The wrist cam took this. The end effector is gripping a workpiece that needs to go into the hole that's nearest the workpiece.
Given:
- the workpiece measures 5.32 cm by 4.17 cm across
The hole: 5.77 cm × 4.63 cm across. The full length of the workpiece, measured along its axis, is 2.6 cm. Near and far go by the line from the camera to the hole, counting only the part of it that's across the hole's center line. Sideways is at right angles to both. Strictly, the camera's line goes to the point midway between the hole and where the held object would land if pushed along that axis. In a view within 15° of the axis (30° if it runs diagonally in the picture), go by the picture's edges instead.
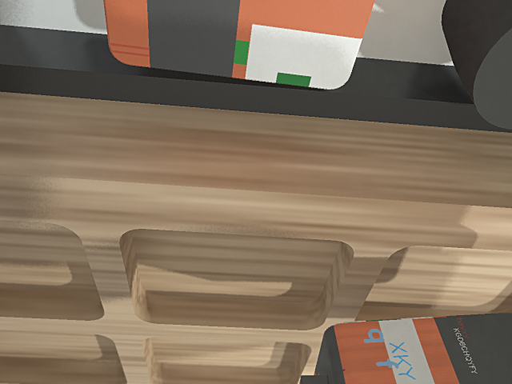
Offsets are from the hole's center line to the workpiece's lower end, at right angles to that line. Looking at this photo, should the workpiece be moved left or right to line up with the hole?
It should be moved right.

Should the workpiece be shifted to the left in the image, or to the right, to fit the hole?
It should be shifted to the right.

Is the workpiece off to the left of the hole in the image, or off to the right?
It's off to the left.

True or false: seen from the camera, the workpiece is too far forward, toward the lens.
True

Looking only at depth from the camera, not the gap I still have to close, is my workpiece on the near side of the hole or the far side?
It's on the near side.

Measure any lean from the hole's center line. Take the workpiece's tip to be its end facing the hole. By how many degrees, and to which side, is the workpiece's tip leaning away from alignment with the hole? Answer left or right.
3 degrees, left

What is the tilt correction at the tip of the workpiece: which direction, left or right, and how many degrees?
Right, 3°

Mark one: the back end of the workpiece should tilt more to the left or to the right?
left

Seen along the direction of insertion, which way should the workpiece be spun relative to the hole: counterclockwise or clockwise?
It should be spun clockwise.

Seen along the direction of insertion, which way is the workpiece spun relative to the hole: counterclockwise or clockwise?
It's spun counterclockwise.
